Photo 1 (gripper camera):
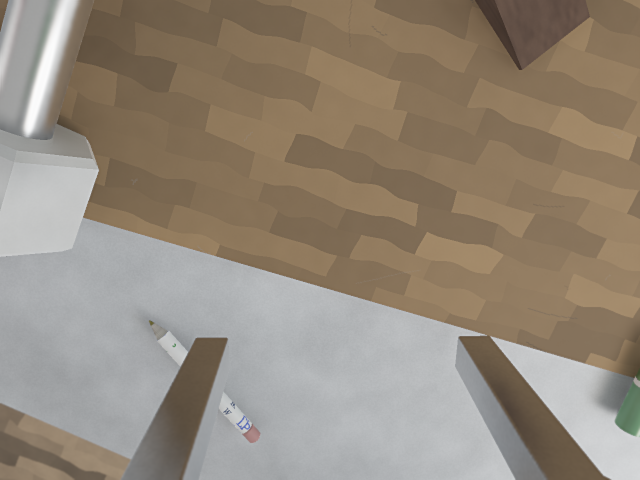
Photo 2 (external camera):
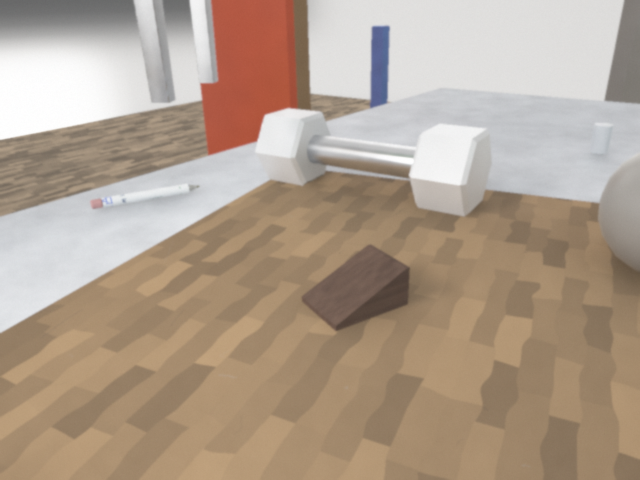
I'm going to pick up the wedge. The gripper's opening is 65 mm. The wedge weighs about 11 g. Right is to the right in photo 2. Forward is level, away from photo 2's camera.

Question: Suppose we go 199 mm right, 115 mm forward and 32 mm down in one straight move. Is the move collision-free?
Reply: Yes.
